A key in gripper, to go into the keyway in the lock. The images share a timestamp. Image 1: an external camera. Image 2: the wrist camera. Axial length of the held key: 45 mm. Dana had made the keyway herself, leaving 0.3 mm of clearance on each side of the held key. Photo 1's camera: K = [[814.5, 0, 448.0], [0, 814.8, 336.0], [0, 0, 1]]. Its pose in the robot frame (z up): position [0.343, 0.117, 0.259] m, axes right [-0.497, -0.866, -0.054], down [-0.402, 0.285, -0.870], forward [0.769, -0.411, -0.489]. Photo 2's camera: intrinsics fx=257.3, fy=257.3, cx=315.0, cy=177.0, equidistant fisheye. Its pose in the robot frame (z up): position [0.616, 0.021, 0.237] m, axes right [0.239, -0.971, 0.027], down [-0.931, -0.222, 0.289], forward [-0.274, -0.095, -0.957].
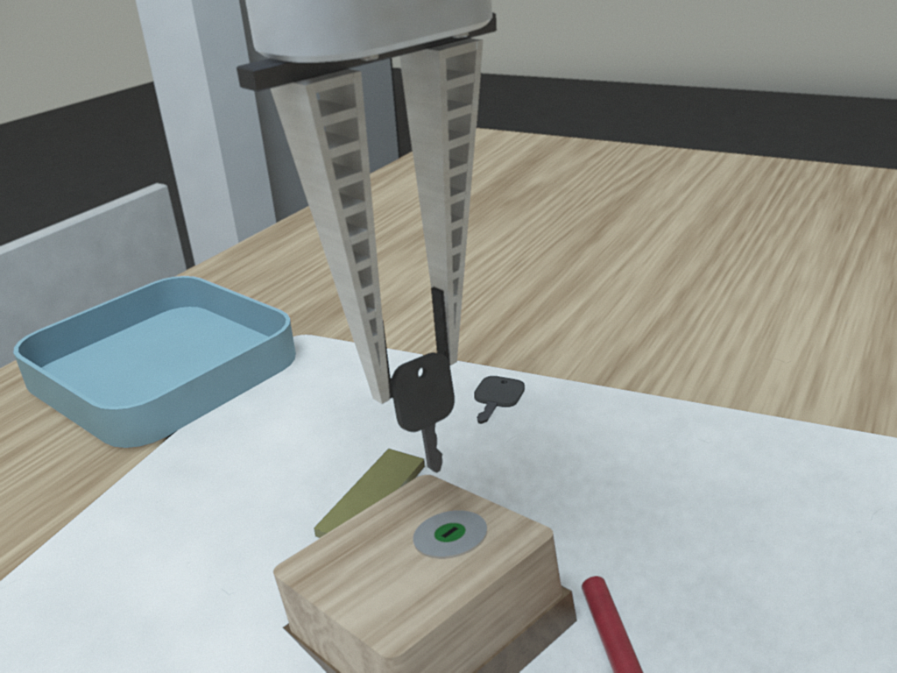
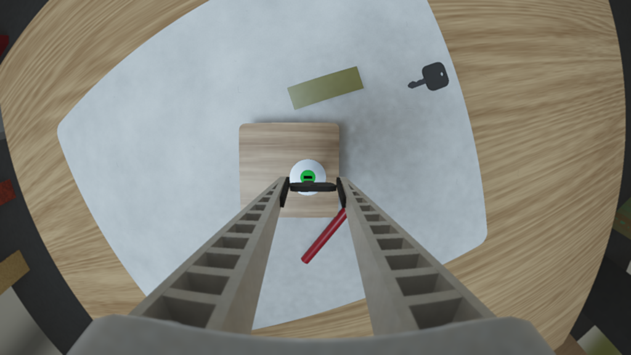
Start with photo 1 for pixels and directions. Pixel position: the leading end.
(436, 471)

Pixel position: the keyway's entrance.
(449, 532)

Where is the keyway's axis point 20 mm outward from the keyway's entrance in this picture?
(440, 489)

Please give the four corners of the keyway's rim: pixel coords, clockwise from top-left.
(440, 536), (454, 526), (458, 528), (445, 538)

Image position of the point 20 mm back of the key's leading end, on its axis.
(428, 423)

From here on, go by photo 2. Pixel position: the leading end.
(307, 181)

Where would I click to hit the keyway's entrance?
(307, 177)

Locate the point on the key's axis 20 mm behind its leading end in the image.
(310, 184)

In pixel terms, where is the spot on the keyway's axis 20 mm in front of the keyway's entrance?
(307, 180)

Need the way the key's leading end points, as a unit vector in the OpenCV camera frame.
[-0.11, -0.07, 0.99]

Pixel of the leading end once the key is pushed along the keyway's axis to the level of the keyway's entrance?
(307, 177)

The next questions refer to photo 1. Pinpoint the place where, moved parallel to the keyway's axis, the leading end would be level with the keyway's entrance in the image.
(449, 532)

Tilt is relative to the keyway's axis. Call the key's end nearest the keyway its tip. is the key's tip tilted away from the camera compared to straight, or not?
no

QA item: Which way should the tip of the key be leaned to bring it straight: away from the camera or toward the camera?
The tip should be leaned 4° away from the camera.

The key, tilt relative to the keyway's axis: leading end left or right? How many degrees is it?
2 degrees left

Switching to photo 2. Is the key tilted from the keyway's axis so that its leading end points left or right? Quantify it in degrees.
4 degrees left

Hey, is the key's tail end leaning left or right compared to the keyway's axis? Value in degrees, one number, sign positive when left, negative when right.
-4

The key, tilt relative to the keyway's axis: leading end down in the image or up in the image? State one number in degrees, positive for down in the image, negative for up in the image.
+2

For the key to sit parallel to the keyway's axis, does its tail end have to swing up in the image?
No
